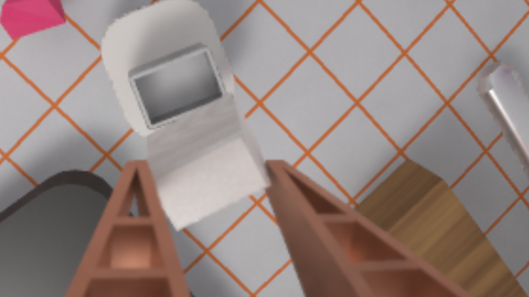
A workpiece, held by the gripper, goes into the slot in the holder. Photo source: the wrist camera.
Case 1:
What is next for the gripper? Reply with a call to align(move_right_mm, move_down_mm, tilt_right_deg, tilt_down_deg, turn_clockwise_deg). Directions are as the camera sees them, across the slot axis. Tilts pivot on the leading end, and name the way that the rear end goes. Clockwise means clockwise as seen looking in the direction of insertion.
align(-2.1, -5.2, 2, -12, 8)
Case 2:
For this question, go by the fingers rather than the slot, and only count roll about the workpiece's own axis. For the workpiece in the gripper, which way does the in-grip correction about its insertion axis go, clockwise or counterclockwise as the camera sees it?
clockwise
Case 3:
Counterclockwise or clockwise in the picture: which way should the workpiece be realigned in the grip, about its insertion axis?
clockwise
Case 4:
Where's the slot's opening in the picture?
(179, 88)
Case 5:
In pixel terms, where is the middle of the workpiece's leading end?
(202, 136)
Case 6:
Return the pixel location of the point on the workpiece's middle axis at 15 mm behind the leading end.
(206, 164)
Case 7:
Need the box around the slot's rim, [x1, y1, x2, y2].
[133, 51, 223, 125]
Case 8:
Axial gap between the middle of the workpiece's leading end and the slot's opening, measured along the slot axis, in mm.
Hard to tell from nearly end-on: roughly 39 to 61 mm. A look from the side would settle it.
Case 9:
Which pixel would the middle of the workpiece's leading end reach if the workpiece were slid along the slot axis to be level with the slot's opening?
(186, 107)
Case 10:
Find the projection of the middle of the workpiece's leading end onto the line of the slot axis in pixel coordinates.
(193, 112)
